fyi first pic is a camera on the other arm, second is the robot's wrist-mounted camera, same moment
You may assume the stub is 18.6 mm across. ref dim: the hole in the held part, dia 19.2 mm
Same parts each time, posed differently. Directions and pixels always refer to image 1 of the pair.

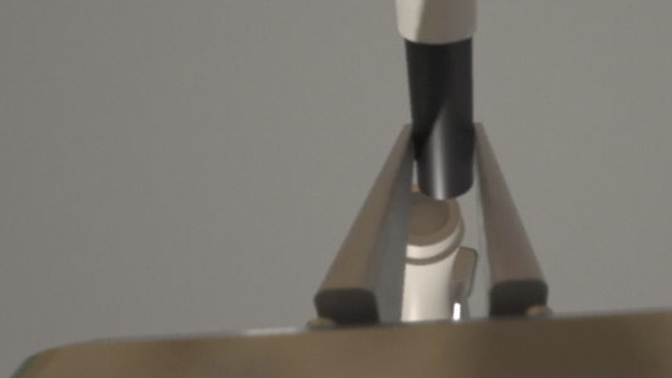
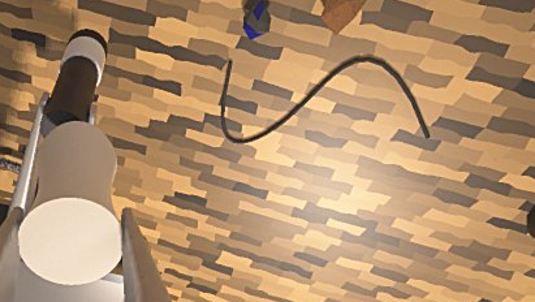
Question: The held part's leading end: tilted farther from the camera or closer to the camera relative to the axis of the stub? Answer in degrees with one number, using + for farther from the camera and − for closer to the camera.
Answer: -11
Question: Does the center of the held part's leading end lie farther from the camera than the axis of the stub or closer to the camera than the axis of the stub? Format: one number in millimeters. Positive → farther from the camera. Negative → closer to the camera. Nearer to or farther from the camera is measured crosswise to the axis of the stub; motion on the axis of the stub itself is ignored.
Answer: 1

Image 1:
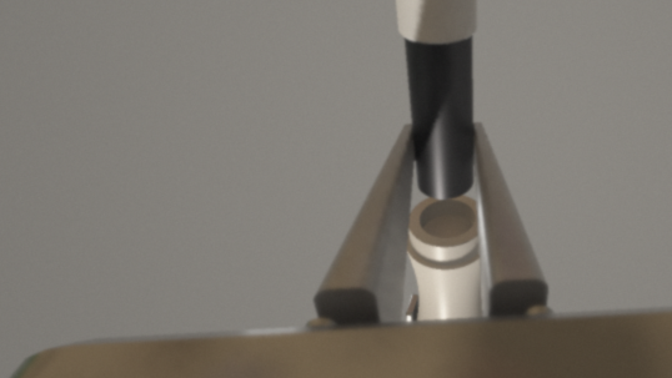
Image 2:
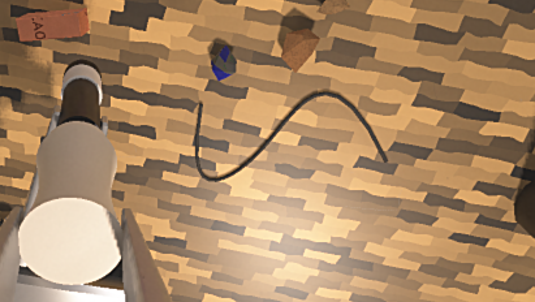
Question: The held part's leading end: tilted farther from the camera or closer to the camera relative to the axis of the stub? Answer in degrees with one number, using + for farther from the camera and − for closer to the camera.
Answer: 0
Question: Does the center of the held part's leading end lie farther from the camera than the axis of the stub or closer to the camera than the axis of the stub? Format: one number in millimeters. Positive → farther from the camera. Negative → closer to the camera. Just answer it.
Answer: 0

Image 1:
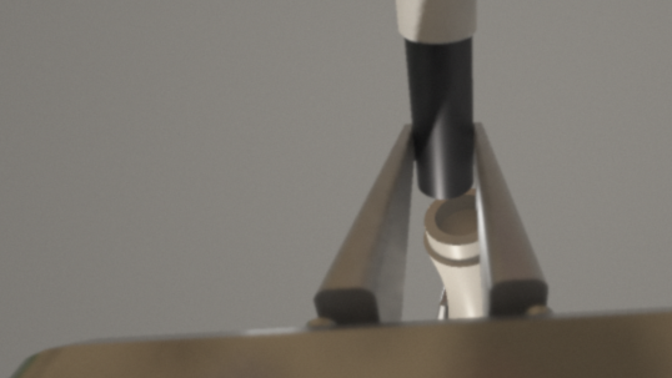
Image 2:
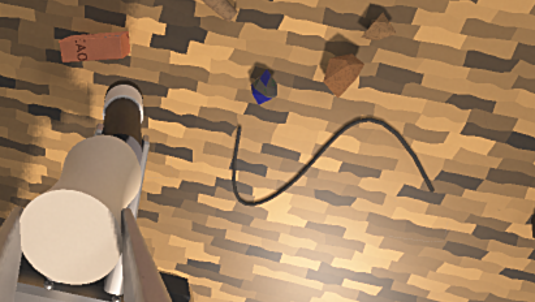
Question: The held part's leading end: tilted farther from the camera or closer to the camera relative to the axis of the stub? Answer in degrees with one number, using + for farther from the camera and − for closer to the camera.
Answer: -2
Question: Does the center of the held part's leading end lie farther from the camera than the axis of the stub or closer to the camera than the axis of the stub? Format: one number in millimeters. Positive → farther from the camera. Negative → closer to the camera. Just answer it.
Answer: -1

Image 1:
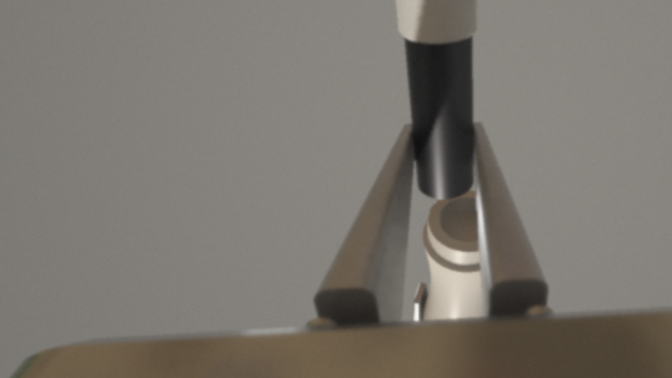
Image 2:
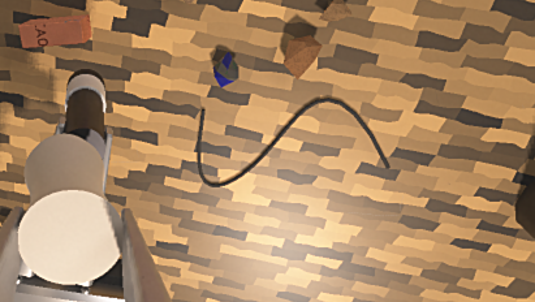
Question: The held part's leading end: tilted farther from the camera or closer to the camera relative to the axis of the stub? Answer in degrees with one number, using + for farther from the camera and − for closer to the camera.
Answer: -8
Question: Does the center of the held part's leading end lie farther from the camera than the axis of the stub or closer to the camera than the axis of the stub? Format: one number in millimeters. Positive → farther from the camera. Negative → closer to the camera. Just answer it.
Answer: -3

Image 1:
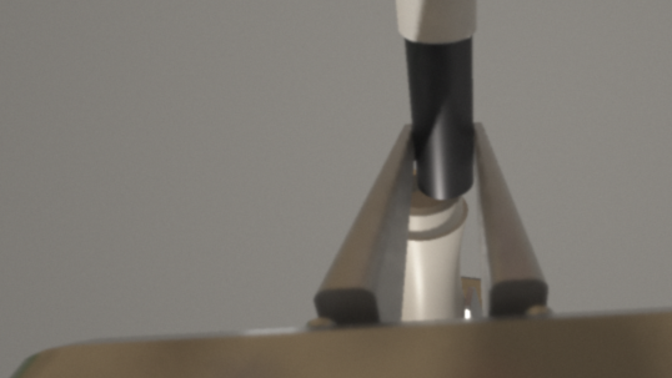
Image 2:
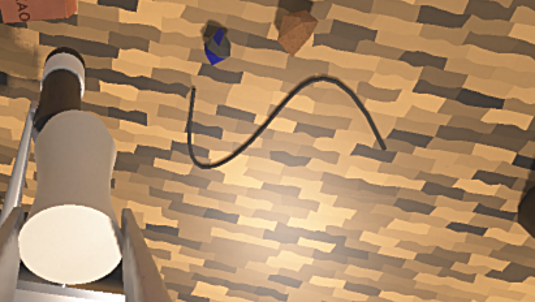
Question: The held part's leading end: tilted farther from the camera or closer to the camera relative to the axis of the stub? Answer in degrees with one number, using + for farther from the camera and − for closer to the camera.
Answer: 3
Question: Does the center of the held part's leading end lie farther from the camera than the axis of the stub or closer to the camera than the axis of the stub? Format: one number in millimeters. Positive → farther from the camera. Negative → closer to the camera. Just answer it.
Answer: 2

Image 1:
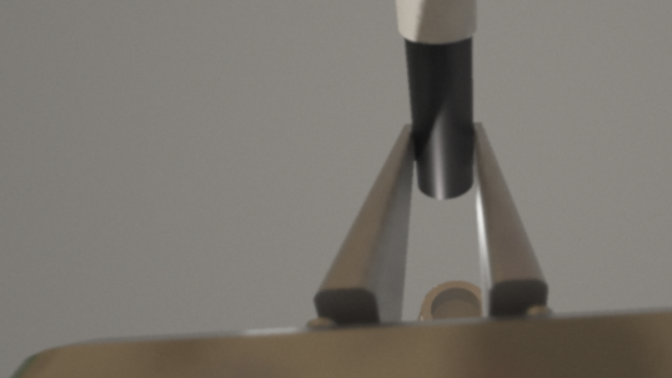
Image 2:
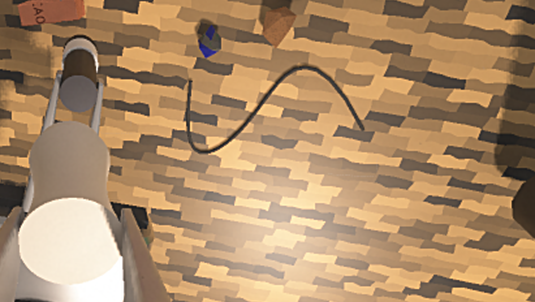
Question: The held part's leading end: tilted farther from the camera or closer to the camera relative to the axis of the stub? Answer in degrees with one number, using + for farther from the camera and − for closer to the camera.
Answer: 0
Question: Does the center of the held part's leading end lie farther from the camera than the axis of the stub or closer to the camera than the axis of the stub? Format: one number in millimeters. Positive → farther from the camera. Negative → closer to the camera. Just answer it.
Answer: -4
